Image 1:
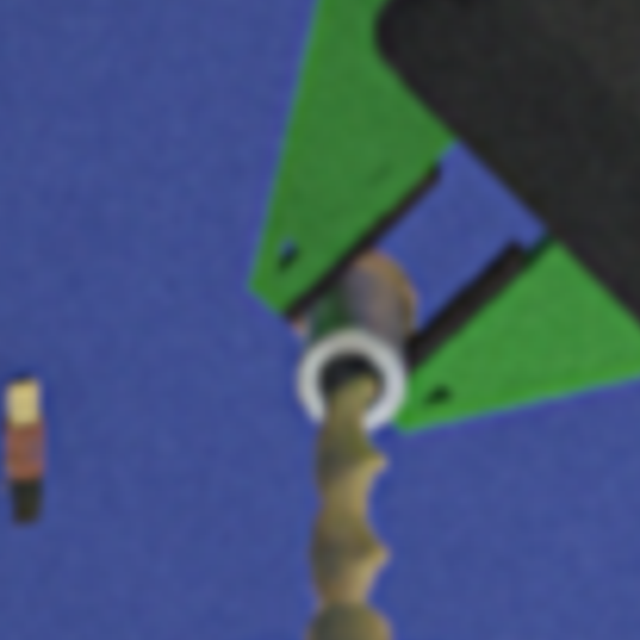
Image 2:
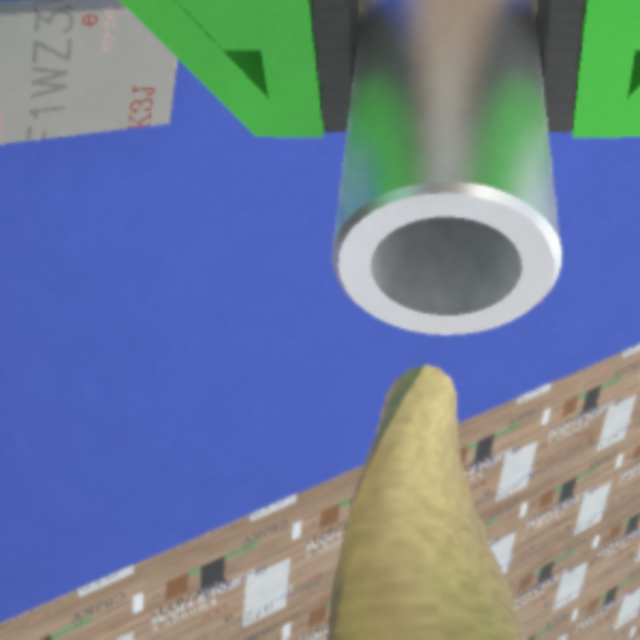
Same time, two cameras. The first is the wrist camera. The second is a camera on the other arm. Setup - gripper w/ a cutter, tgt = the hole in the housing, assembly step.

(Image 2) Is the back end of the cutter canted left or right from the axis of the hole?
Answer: right
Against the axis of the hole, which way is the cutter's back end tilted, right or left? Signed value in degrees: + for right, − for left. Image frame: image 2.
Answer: 3
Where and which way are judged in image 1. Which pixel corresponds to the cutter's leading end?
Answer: (349, 399)
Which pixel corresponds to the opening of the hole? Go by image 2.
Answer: (446, 268)
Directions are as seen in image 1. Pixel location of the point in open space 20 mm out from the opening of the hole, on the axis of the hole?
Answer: (345, 452)
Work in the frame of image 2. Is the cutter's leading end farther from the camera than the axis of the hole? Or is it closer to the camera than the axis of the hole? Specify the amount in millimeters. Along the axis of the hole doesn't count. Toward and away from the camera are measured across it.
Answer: 1.4 mm closer
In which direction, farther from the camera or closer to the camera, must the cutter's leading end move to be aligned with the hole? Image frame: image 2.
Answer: farther
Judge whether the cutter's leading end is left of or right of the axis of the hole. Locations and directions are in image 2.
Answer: left
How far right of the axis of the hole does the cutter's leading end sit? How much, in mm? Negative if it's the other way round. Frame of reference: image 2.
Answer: -1.2
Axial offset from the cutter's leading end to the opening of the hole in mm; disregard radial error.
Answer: 9.4 mm
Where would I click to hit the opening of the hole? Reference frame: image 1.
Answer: (350, 382)
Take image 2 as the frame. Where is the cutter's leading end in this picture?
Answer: (419, 413)
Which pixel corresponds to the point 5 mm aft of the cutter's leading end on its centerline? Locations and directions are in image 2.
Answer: (422, 524)
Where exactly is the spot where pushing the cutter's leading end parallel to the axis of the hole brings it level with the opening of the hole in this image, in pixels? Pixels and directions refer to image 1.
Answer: (351, 368)
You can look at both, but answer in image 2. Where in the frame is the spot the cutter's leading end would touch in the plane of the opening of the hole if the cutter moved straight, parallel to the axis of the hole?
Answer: (423, 250)
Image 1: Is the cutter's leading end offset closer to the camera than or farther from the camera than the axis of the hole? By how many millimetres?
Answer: 1.8 mm closer
